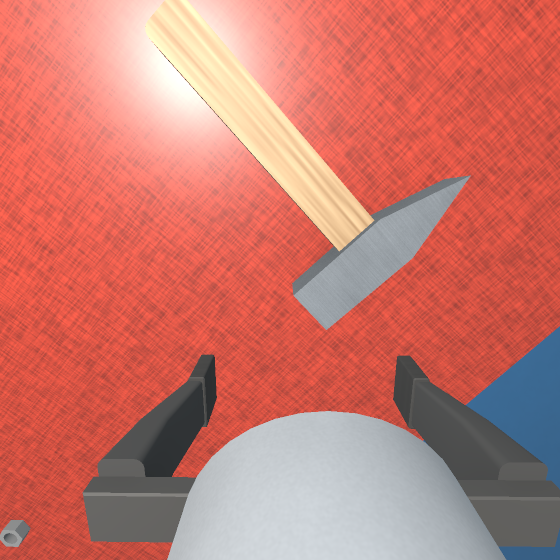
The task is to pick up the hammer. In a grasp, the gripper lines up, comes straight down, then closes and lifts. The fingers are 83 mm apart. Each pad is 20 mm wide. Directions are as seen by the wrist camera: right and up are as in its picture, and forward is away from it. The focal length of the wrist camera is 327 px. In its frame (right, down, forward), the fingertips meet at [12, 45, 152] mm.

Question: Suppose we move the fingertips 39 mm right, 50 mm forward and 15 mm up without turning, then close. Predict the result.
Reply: A finger catches its edge, and pushes it aside.

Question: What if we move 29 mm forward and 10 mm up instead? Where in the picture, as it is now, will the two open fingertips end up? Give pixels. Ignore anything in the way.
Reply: [226, 342] and [376, 343]
